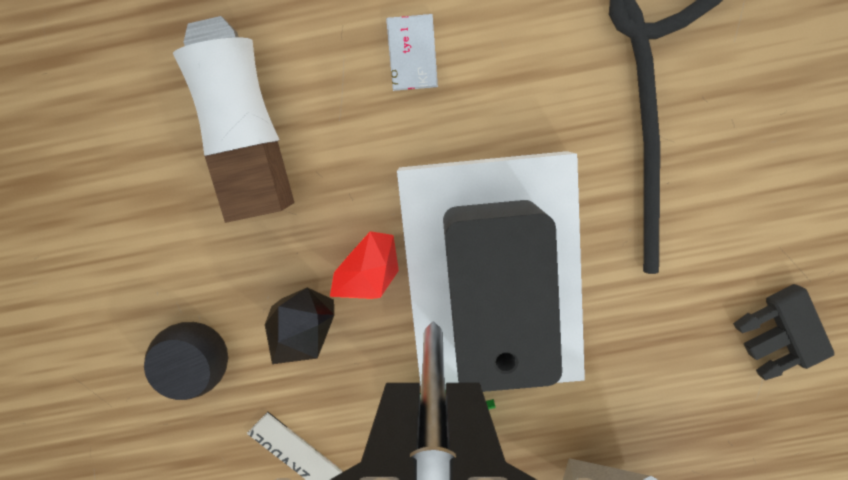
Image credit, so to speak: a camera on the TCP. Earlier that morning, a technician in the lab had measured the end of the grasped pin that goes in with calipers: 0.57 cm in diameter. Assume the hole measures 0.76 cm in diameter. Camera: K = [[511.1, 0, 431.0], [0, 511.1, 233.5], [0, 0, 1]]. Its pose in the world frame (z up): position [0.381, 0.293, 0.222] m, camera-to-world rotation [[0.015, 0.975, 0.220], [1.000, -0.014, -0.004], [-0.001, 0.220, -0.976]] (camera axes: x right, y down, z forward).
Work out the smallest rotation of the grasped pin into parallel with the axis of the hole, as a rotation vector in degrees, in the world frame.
[0, 0, 0]

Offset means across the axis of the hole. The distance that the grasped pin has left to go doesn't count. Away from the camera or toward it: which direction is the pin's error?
Toward the camera.

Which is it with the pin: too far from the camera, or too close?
Too close to the camera, 31 mm.

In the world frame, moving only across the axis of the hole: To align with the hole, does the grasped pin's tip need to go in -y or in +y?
+y

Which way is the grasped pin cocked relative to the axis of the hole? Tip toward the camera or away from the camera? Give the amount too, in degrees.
Away, 0.2°

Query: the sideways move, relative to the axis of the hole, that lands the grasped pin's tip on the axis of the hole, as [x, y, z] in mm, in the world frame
[27.2, 26.8, 0.0]

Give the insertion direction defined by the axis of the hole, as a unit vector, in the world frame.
[0.00, 0.00, -1.00]

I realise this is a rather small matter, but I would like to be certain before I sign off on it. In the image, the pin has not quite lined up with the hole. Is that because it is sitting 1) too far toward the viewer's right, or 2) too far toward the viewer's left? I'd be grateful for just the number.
2

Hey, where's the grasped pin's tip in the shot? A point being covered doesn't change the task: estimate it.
(433, 322)

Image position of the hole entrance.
(506, 362)

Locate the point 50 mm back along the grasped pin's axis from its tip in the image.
(433, 411)

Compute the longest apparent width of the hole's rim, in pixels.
20 px

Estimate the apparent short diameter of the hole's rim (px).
18 px

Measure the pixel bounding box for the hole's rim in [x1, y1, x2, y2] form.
[495, 353, 516, 372]

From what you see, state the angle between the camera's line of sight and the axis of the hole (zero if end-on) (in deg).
27.9°

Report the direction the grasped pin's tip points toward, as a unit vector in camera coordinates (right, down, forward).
[0.00, -0.22, 0.98]

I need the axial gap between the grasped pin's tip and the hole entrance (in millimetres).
26 mm

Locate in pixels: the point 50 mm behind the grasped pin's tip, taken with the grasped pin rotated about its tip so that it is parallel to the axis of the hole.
(433, 412)

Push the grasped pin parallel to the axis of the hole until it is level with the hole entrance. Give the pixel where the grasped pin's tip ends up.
(433, 294)
